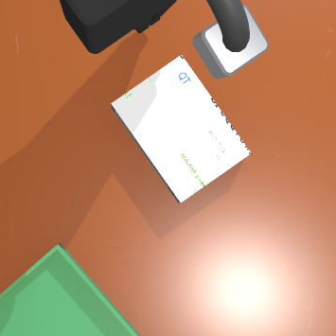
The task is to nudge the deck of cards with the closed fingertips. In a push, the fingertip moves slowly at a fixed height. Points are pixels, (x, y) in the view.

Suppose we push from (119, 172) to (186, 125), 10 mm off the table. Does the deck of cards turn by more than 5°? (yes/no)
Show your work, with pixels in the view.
In the view, it goes mostly right.
The center of mass is at (179, 130).
The push's line passes through the center of mass.
Pushing right, through the center of mass, slides it with almost no turn.
Answer: no
